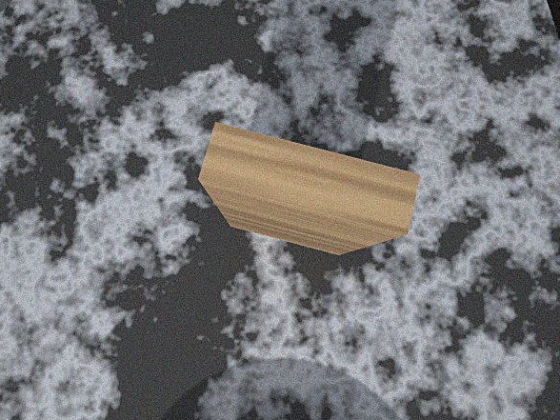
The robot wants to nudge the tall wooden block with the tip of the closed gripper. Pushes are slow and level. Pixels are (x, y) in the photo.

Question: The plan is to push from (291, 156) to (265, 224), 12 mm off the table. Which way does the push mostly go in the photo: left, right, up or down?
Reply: down

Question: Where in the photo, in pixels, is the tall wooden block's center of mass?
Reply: (295, 208)

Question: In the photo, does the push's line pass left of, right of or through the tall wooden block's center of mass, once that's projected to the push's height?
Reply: Left of it

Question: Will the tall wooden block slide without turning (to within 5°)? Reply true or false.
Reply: false
